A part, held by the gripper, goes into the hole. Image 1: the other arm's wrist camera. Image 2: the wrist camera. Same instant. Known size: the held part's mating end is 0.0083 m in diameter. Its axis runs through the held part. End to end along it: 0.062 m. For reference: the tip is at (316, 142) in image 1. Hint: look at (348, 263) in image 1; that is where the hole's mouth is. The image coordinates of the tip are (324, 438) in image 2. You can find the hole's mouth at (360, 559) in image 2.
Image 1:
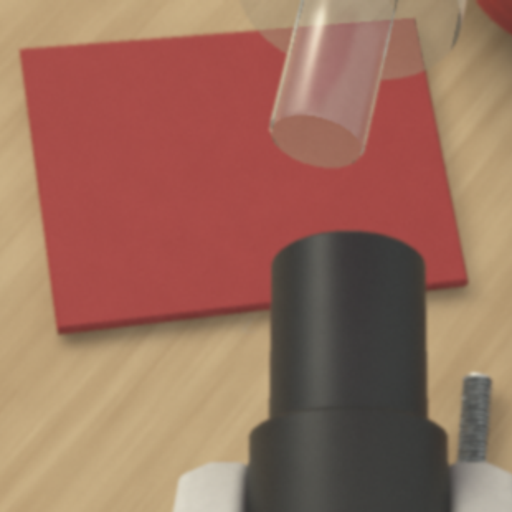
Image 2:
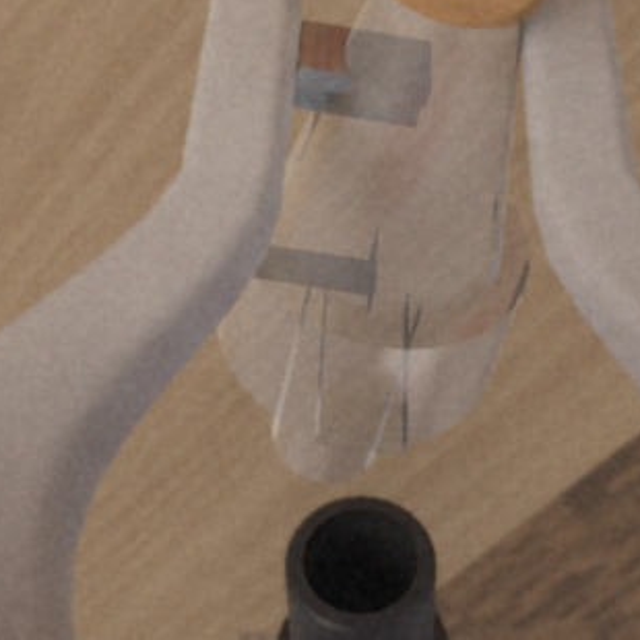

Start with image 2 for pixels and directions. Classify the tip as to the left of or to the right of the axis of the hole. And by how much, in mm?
Left, 2.6 mm

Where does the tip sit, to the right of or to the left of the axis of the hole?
Left

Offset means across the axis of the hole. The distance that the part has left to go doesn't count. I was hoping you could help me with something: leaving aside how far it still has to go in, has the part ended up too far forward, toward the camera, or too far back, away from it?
back

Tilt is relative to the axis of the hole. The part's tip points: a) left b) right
a

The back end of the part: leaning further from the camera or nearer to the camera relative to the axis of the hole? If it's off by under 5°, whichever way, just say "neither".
neither
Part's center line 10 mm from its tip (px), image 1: (339, 42)
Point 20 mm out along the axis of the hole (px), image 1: (348, 46)
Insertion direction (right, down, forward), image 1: [0.00, 0.97, -0.24]
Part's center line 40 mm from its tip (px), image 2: (436, 48)
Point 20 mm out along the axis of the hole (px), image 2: (356, 408)
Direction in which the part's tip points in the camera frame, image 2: [-0.18, 0.77, 0.61]
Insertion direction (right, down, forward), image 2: [0.02, 0.79, 0.62]
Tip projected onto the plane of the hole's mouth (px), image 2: (328, 530)
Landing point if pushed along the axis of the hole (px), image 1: (315, 277)

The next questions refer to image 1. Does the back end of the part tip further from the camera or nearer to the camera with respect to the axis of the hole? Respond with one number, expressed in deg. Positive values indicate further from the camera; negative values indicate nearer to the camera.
0.3
